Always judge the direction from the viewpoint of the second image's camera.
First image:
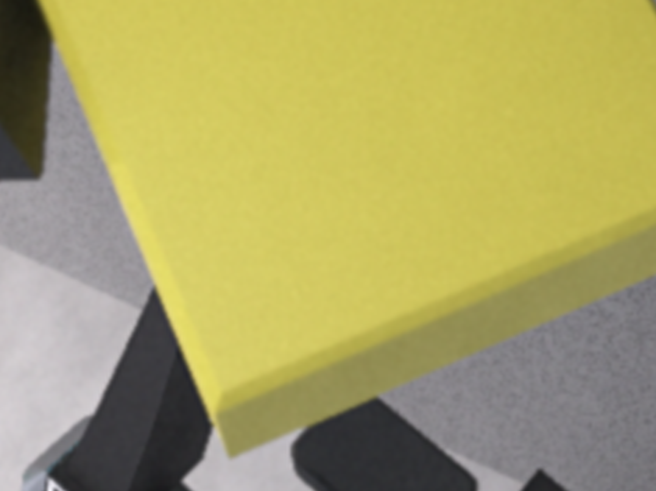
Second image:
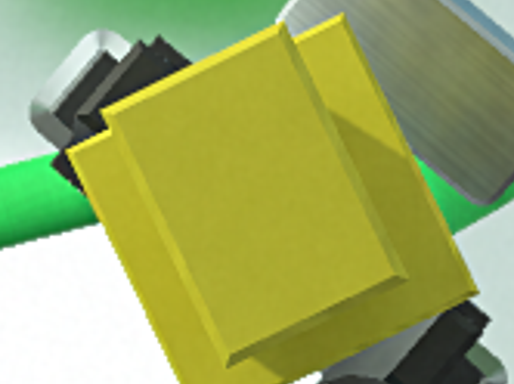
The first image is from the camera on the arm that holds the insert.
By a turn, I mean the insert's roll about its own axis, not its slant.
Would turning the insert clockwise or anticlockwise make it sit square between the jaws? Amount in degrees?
anticlockwise, 24°
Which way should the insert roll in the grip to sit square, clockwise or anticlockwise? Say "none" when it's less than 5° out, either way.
anticlockwise
